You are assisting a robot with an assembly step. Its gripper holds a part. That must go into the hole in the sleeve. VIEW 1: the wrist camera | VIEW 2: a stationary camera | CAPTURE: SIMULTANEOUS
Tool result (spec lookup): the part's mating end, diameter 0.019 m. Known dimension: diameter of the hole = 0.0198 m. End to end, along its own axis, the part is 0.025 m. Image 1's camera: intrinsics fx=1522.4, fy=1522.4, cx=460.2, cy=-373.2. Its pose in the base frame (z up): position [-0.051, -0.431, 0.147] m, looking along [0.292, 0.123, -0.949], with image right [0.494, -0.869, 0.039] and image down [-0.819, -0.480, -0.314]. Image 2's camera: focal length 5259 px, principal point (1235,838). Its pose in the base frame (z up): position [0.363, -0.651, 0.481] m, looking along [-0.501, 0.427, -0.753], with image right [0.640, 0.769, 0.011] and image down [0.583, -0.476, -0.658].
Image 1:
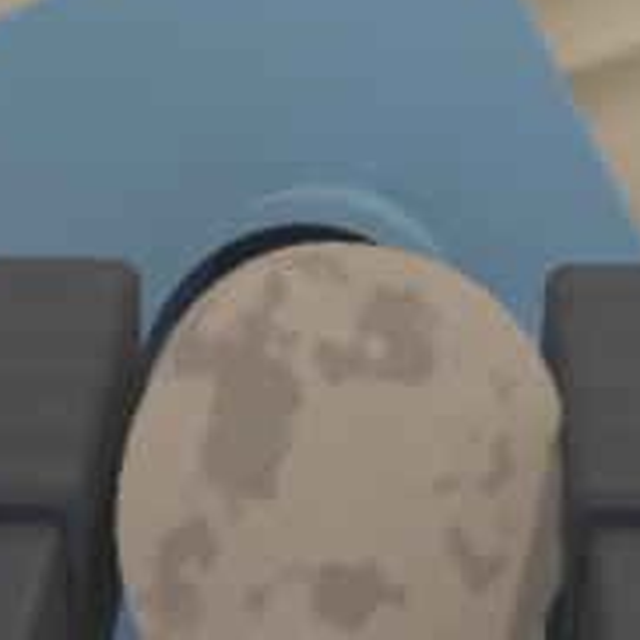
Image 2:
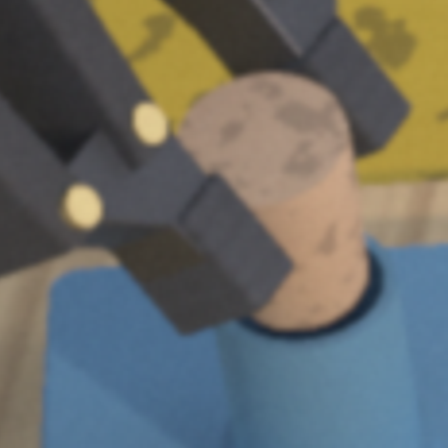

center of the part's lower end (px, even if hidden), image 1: (297,402)
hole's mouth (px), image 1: (297,398)
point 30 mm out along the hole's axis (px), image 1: (252,519)
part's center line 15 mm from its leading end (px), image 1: (325,449)
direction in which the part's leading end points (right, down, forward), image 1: [-0.19, 0.32, 0.93]
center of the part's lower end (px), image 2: (301,277)
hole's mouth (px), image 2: (302,285)
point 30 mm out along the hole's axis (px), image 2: (271,95)
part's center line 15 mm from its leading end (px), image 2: (277,197)
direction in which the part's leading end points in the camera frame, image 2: [0.03, 0.54, 0.84]
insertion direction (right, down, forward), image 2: [-0.01, 0.66, 0.75]
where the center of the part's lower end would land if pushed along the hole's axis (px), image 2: (302,285)
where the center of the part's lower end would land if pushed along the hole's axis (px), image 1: (299,399)

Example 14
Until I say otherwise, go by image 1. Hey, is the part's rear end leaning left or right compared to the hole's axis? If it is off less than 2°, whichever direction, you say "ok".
right

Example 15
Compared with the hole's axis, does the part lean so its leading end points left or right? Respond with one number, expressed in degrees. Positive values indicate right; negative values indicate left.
-9
